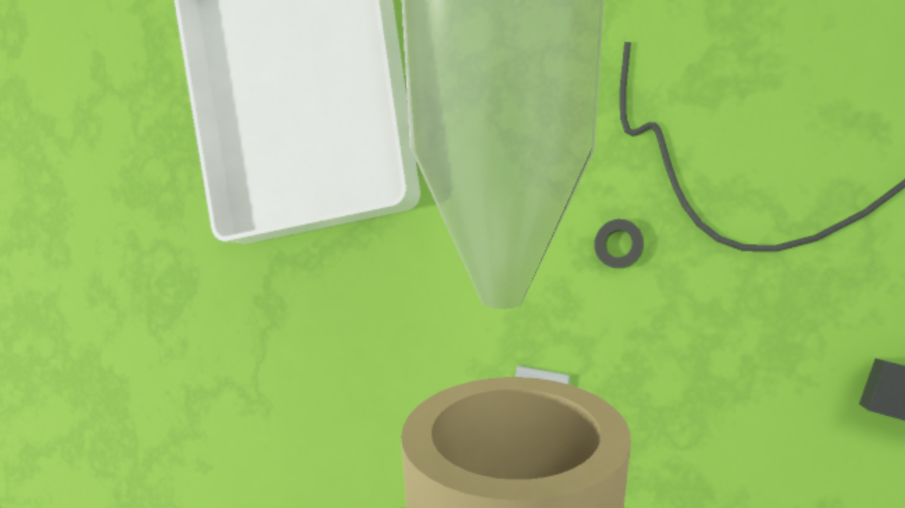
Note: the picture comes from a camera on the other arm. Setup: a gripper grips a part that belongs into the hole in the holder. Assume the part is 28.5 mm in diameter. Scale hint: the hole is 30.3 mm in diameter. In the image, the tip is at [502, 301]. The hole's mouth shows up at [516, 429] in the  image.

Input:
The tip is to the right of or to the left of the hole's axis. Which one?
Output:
Left
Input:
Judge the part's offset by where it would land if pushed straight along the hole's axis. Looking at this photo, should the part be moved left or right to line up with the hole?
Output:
It should be moved right.
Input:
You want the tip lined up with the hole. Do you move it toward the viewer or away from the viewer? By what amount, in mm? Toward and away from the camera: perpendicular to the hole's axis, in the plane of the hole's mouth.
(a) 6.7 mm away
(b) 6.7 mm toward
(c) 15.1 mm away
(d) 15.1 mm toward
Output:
b
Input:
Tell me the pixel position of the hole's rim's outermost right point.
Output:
[600, 430]
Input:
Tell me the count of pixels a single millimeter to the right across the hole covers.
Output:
5.6
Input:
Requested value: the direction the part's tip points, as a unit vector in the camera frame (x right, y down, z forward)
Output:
[-0.01, 0.88, 0.47]
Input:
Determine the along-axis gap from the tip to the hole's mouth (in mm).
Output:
21.9
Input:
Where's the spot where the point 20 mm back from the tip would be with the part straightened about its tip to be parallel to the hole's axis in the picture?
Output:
[502, 183]
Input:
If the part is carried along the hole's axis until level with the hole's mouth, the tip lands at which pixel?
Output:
[501, 410]
